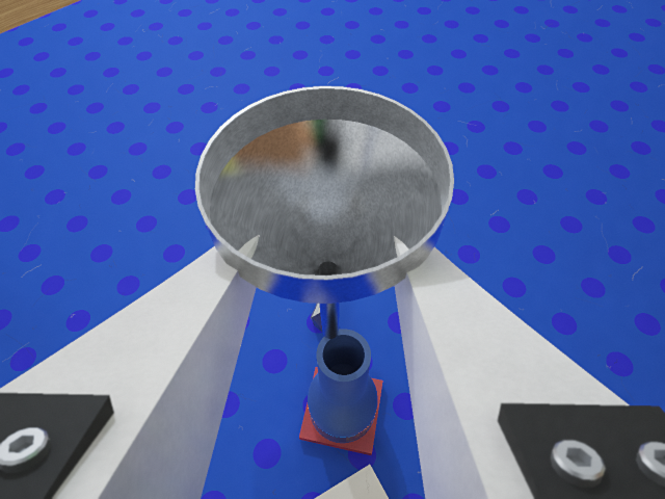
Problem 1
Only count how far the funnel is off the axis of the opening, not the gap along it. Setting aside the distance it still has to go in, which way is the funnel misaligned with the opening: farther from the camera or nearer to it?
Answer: Farther
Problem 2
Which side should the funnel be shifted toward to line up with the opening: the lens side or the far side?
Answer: the lens side
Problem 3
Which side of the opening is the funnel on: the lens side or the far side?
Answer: the far side
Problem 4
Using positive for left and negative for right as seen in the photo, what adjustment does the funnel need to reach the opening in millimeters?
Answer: -4.9 mm
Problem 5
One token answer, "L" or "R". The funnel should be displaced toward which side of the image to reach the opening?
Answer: R
